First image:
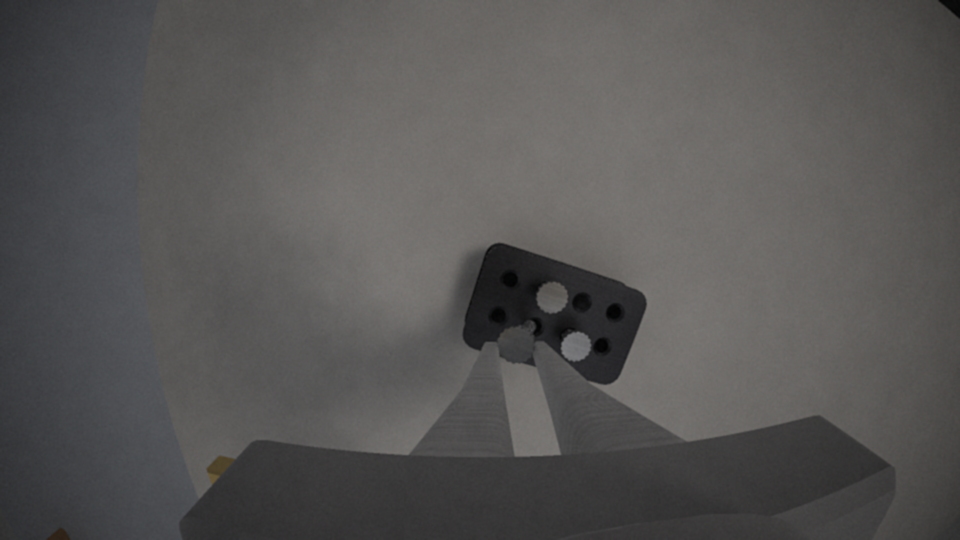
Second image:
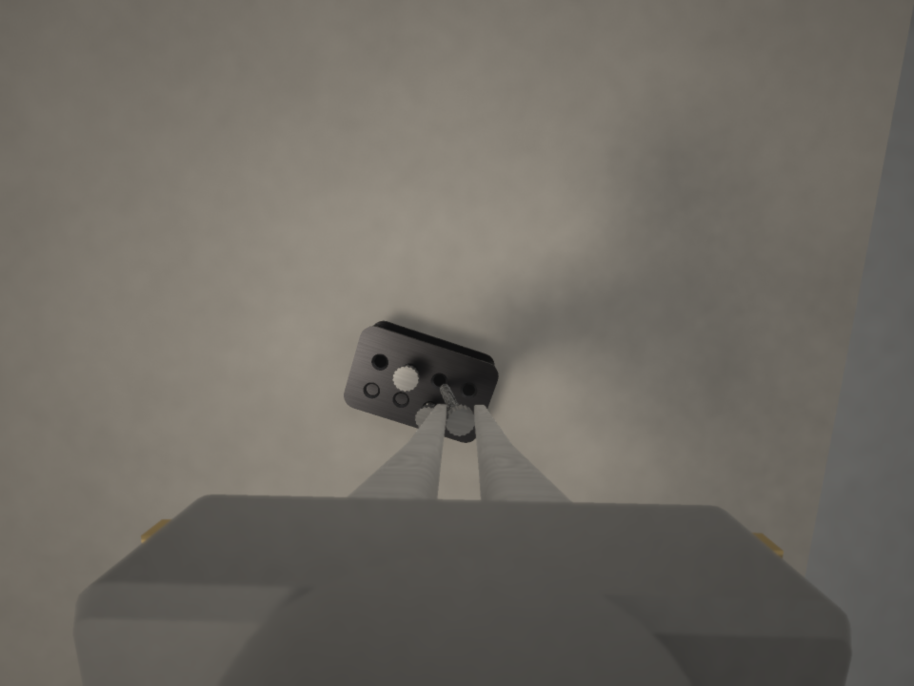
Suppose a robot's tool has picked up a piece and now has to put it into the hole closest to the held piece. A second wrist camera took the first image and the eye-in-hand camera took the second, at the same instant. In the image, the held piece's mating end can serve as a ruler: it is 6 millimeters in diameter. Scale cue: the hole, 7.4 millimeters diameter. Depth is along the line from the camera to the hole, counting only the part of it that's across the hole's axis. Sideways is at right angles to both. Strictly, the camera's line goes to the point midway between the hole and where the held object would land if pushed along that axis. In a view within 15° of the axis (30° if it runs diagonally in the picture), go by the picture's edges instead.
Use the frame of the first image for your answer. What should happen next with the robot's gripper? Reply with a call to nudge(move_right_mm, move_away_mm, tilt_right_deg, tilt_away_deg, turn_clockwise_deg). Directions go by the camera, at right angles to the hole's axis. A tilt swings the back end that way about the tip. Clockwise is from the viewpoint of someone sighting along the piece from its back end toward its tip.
nudge(2.1, 3.6, 11, 10, 0)
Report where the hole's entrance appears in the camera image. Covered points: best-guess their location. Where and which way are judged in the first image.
(534, 327)
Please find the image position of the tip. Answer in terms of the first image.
(529, 326)
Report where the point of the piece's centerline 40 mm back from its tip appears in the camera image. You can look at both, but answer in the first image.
(516, 344)
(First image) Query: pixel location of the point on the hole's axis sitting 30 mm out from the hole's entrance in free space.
(543, 346)
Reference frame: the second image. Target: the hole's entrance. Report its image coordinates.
(439, 381)
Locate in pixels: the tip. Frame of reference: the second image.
(444, 388)
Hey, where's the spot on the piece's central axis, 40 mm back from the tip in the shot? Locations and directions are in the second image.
(460, 421)
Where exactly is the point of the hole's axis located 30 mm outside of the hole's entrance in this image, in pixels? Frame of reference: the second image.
(435, 398)
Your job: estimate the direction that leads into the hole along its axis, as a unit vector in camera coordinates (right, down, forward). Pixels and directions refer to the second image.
[0.02, -0.18, 0.98]
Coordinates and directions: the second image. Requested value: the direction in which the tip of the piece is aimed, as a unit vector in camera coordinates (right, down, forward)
[-0.22, -0.26, 0.94]
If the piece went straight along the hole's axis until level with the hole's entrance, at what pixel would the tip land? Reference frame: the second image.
(445, 385)
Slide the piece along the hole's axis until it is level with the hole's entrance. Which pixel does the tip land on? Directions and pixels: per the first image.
(527, 322)
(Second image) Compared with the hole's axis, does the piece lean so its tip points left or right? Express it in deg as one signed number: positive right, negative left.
-15
